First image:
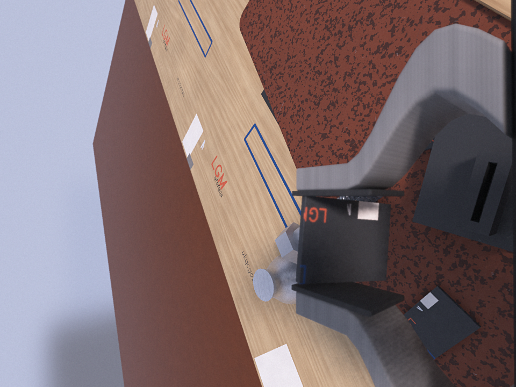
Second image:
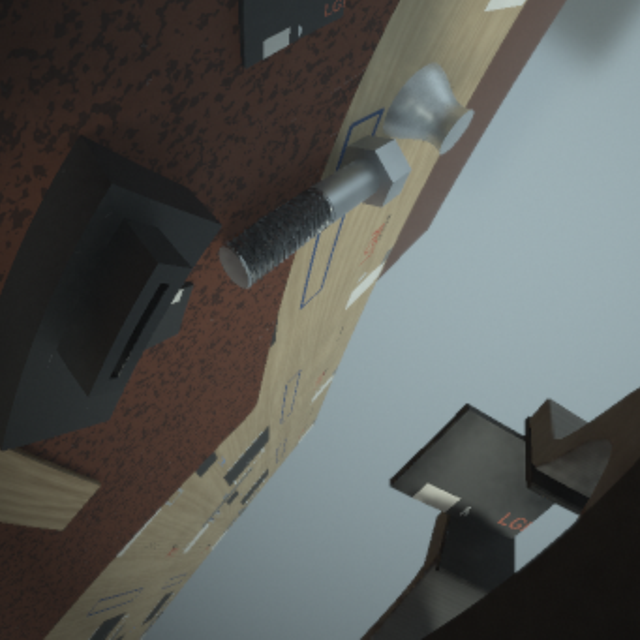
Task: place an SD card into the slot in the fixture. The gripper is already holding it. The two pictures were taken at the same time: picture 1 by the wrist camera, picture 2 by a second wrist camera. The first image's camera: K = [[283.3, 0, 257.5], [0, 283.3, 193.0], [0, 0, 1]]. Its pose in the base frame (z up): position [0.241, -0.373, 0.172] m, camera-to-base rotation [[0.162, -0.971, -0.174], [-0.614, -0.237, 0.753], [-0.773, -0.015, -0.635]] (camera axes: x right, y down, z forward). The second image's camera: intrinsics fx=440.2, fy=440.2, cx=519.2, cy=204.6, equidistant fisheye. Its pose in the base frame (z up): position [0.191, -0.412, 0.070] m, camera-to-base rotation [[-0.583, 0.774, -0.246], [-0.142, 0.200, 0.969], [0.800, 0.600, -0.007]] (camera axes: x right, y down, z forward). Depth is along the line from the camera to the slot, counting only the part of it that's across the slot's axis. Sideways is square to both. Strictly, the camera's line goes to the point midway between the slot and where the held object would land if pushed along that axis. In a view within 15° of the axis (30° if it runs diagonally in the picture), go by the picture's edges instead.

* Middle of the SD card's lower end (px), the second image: (425, 447)
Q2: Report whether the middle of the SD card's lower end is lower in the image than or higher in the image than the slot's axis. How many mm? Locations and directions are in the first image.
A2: 16.4 mm lower
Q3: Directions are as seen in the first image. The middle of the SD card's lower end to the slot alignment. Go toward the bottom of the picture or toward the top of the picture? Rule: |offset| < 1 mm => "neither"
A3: Up
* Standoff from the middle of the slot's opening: 54.9 mm
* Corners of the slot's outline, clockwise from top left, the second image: (160, 284), (169, 284), (118, 377), (109, 379)
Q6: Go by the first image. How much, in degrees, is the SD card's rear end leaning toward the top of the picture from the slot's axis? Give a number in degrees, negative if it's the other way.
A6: 5
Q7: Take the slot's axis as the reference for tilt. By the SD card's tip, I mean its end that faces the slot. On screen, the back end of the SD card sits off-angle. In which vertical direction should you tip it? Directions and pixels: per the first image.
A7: Down
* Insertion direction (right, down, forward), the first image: [0.77, 0.01, 0.63]
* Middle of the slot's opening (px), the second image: (136, 333)
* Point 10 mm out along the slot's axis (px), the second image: (168, 371)
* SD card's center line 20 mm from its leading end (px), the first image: (335, 240)
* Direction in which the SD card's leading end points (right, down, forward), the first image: [0.92, 0.09, 0.39]
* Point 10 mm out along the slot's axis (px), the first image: (476, 192)
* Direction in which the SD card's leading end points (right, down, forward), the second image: [-0.72, -0.64, -0.27]
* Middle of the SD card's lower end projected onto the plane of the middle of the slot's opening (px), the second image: (207, 259)
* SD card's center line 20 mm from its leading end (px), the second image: (506, 487)
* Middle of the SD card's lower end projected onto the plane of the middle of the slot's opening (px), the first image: (446, 230)
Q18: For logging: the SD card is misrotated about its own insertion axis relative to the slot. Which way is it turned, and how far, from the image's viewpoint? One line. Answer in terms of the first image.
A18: counterclockwise 13 degrees
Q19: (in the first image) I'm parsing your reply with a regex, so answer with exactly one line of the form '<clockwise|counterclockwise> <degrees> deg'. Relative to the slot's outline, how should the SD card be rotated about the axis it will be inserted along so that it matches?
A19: clockwise 13 deg
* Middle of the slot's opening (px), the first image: (483, 192)
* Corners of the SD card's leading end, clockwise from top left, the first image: (386, 204), (391, 204), (386, 280), (381, 278)
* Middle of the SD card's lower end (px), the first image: (386, 241)
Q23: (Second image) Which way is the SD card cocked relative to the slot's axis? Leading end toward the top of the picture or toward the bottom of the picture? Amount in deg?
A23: 7 degrees down
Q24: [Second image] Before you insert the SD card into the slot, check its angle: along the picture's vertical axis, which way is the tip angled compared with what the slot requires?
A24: Down
